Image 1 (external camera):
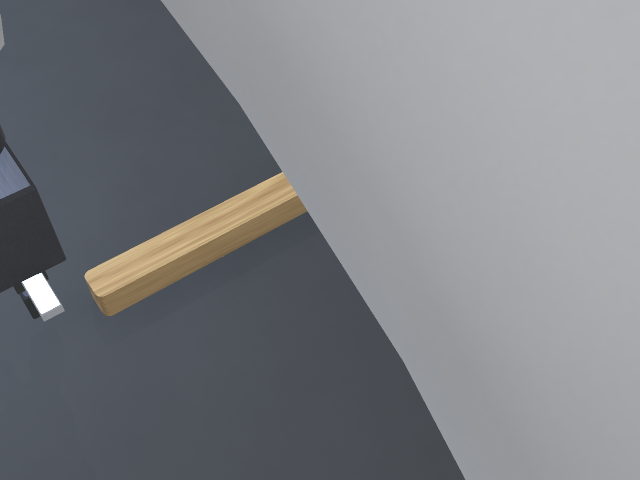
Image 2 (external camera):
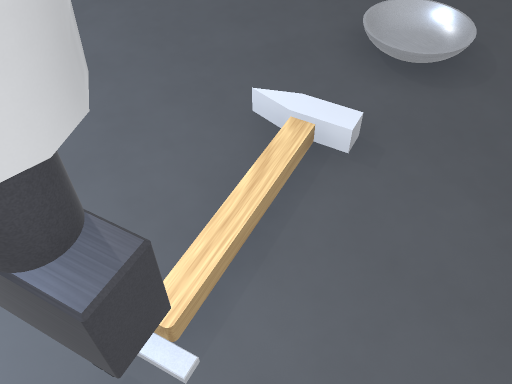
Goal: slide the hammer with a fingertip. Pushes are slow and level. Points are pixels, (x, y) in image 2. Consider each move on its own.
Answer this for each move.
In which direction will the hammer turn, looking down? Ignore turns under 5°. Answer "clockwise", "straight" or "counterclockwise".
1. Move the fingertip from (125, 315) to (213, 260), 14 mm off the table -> counterclockwise
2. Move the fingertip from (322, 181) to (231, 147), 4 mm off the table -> clockwise
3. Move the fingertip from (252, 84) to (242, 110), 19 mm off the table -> counterclockwise
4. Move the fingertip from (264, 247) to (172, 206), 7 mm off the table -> clockwise
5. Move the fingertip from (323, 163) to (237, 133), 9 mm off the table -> clockwise
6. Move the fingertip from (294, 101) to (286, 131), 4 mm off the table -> counterclockwise
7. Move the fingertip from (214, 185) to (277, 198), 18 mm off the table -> counterclockwise
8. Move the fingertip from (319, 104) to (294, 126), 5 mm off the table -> counterclockwise
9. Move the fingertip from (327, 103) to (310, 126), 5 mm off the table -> straight
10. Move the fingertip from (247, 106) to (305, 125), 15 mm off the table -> straight
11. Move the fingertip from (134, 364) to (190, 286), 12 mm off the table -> straight
